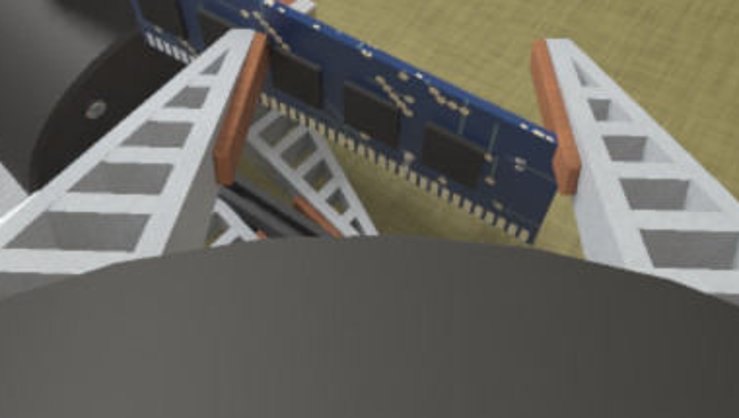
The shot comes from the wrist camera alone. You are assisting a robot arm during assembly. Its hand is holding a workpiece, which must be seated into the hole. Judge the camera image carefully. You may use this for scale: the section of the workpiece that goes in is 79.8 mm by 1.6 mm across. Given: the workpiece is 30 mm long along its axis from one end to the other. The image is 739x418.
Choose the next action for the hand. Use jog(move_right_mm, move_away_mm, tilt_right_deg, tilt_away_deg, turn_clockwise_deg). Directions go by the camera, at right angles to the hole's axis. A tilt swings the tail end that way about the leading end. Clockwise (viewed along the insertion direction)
jog(6.2, -3.8, 0, 0, 3)

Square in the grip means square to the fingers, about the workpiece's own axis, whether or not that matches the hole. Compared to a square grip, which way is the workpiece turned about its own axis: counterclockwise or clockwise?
Clockwise
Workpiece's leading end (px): (324, 132)
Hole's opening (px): (358, 267)
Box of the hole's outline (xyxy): [223, 177, 514, 371]
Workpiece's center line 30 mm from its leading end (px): (317, 25)
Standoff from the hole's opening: 53.7 mm
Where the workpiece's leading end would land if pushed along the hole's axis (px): (331, 252)
